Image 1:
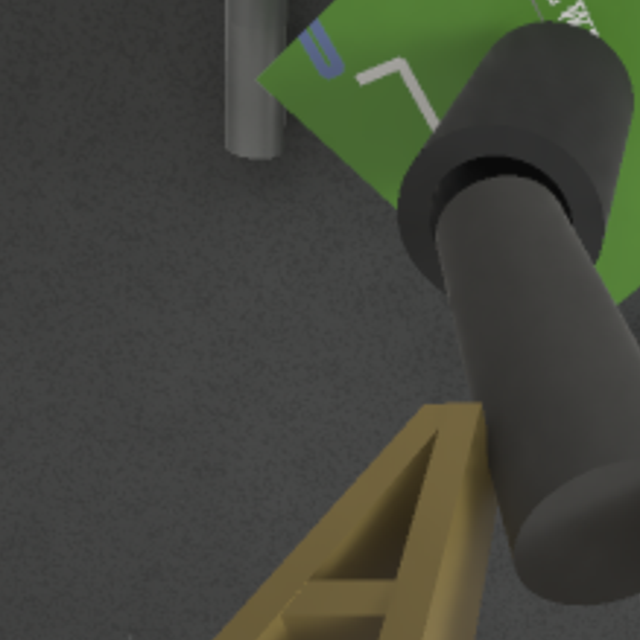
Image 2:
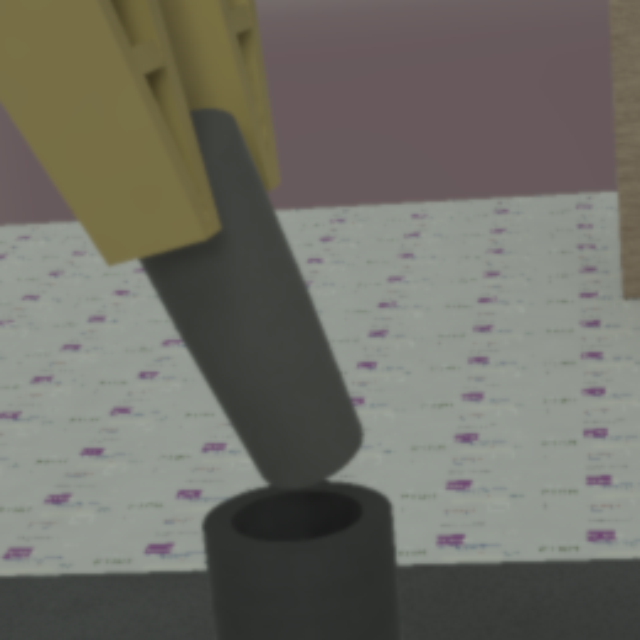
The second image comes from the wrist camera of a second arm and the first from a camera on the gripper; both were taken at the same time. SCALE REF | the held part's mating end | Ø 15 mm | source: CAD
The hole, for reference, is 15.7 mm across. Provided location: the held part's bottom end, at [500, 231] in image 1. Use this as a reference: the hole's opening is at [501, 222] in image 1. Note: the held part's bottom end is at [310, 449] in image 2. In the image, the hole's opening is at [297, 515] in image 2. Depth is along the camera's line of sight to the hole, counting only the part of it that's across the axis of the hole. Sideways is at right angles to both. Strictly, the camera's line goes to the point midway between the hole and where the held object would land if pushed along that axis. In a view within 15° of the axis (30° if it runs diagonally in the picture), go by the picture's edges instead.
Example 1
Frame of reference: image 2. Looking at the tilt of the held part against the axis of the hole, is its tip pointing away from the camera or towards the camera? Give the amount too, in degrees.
Away, 17 deg
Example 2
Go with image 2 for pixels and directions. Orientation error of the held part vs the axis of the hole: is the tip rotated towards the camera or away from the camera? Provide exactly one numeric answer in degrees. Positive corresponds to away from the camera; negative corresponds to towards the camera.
17
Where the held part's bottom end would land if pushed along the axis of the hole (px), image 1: [515, 197]
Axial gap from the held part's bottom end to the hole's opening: 8.9 mm
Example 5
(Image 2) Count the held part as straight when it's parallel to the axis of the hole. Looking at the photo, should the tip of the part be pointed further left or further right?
It should be pointed further left.
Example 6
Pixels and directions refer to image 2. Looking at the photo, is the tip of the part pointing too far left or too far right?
It's pointing too far right.
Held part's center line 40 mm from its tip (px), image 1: [610, 516]
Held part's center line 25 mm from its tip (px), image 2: [228, 279]
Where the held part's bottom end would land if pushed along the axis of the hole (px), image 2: [317, 521]
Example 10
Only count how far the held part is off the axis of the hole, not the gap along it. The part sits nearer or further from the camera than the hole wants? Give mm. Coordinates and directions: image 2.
Nearer, 2.6 mm.
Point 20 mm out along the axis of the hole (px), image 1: [464, 307]
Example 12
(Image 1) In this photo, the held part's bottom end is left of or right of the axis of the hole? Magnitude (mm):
Right, 0.3 mm
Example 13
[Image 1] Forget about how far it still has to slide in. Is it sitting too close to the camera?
Yes
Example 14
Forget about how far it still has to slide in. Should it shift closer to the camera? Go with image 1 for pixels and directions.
No
